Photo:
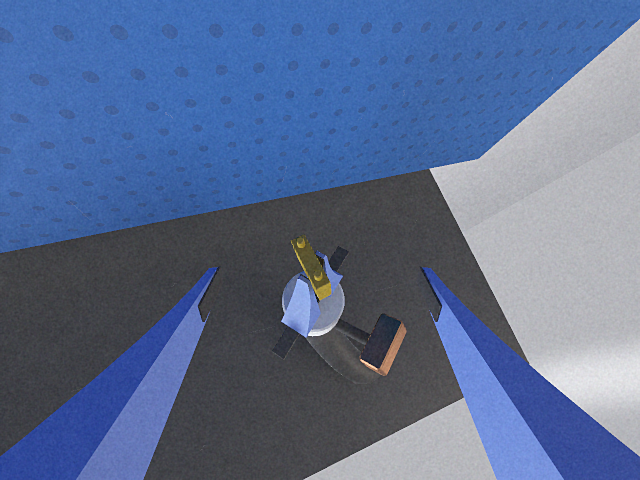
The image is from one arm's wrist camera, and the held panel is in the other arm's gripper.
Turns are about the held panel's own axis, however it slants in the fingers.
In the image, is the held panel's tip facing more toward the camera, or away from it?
Toward

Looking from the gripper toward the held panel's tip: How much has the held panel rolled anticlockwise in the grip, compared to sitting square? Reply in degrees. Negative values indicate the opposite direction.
31.7

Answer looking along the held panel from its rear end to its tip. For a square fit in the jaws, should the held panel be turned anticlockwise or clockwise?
Clockwise

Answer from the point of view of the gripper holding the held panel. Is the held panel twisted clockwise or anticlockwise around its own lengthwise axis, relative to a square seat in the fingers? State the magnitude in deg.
Anticlockwise, 31.7°

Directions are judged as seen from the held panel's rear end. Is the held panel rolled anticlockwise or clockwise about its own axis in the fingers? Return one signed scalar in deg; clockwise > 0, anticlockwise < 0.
-31.7
